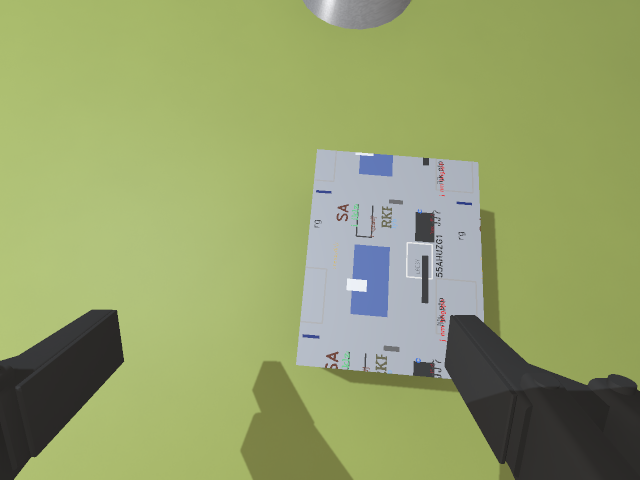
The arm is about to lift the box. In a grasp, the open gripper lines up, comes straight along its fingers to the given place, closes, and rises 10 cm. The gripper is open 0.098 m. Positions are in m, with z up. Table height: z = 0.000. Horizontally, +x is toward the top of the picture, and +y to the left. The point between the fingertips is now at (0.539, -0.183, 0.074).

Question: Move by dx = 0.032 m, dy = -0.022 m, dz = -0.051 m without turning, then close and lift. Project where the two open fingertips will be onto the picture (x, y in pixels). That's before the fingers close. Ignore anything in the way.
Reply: (238, 265) and (449, 268)

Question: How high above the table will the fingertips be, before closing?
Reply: 0.023 m

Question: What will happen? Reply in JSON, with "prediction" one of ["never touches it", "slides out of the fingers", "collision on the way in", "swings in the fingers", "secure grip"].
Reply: {"prediction": "collision on the way in"}

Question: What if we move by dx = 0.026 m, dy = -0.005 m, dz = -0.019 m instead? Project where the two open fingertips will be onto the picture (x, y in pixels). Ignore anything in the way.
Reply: (171, 262) and (434, 266)

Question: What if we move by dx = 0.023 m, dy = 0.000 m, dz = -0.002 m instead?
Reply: (135, 261) and (437, 266)

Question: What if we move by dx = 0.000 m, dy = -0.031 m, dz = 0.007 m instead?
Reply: (219, 335) and (565, 341)

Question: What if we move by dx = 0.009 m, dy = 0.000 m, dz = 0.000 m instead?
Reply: (125, 305) and (444, 309)

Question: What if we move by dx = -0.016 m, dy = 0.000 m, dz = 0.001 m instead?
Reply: (110, 393) and (453, 398)

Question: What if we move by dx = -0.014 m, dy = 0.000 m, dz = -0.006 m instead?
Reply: (125, 383) and (444, 388)

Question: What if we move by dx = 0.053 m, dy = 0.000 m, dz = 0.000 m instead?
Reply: (144, 175) and (432, 180)
